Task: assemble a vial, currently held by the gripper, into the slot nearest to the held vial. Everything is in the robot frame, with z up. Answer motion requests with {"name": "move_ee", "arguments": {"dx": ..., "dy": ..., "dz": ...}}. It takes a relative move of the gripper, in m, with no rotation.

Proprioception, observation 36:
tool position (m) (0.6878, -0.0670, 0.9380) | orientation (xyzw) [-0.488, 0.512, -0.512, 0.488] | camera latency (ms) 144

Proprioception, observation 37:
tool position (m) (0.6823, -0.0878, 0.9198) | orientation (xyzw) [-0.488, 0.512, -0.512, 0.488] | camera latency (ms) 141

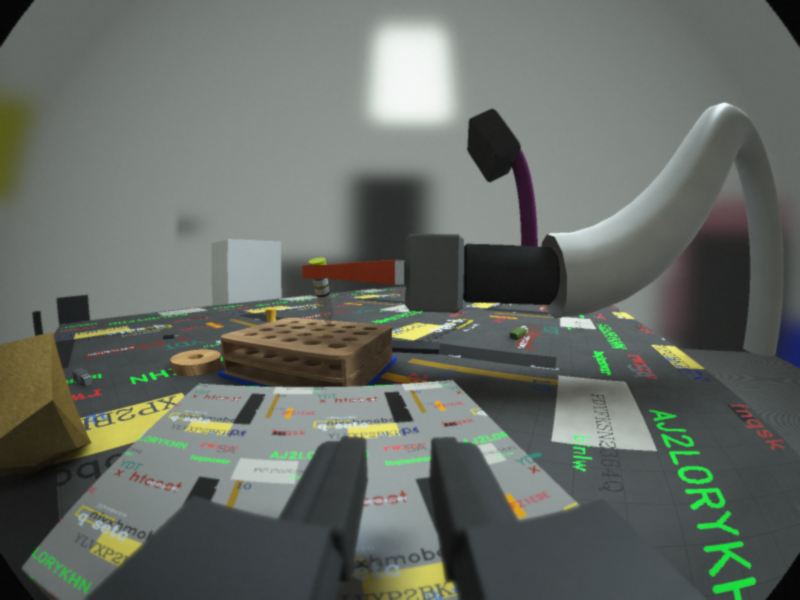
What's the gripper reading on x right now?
0.6823

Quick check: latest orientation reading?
[-0.488, 0.512, -0.512, 0.488]

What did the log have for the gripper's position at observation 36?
(0.6878, -0.0670, 0.9380)

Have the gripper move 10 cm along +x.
{"name": "move_ee", "arguments": {"dx": 0.1000, "dy": 0.0000, "dz": 0.0000}}
